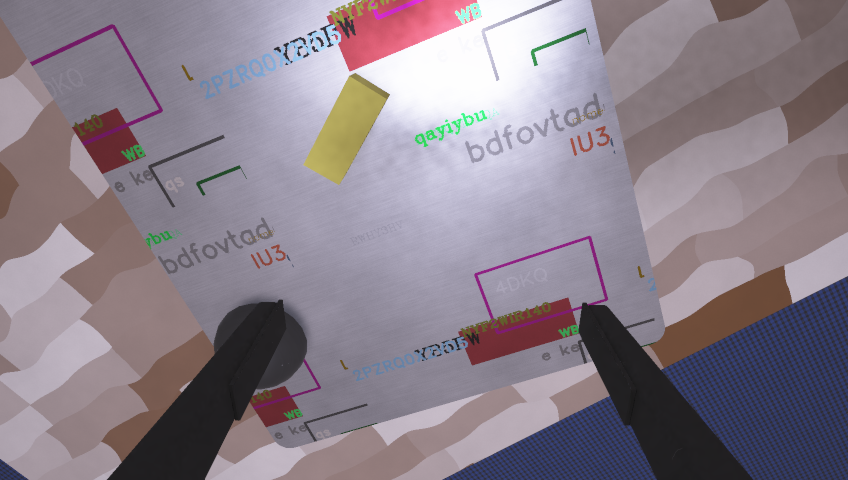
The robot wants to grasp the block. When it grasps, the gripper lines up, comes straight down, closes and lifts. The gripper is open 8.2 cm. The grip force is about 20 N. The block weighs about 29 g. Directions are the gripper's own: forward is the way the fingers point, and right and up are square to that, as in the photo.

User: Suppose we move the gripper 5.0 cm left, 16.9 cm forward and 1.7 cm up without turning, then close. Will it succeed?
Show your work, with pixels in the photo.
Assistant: Open fingertips: (277, 137) and (416, 138)
Their height above the table: 1.4 cm
Way in: clear.
The fingers overlap it by 0.9 cm from their tips.
Width at the pads: 3.1 cm
Once gripped, the pads press on it about 10° from head-on.
Weight: about 29 g
Center of mass: (347, 129), 0.5 cm horizontally from the middle of where it's gripped
The pads can hold that.
Answer: Yes.

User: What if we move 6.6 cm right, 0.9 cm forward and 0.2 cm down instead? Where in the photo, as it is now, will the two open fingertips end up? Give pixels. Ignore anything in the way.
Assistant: (514, 306) and (794, 308)

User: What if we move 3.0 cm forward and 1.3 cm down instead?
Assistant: (313, 300) and (551, 302)

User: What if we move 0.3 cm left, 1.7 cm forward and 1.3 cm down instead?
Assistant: (296, 322) and (552, 325)

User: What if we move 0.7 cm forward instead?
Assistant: (291, 300) and (572, 302)

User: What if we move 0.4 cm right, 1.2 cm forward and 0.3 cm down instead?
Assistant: (309, 303) and (580, 305)

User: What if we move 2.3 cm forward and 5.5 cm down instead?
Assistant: (319, 411) and (543, 414)

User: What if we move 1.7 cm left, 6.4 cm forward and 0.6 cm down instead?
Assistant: (289, 243) and (491, 245)
